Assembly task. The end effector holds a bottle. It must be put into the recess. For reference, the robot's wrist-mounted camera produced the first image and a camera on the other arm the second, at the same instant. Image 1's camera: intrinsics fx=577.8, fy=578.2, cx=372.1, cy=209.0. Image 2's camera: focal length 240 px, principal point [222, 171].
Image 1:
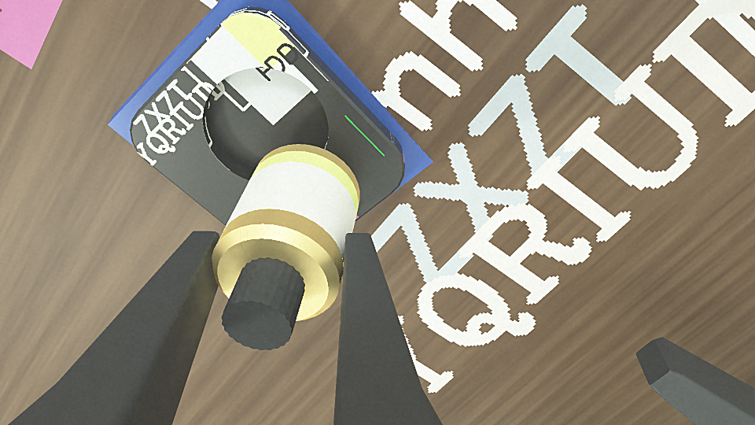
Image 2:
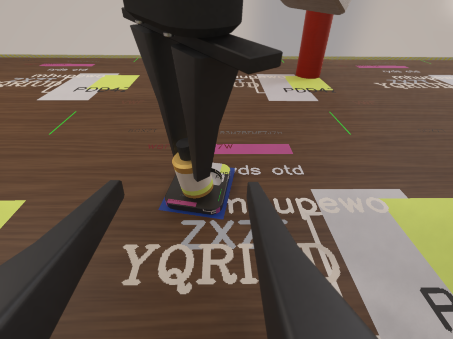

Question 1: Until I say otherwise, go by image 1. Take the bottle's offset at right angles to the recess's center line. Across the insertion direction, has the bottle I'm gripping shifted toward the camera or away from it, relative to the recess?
It has shifted away from the camera.
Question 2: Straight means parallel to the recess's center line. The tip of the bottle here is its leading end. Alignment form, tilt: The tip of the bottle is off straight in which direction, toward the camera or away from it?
The tip is off straight by 7° toward the camera.
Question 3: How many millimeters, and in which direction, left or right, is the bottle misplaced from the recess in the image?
13.9 mm, right
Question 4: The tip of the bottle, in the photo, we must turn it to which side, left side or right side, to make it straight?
left
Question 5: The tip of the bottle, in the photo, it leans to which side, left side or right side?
right
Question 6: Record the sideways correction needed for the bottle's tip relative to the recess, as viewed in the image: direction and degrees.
Left, 5°
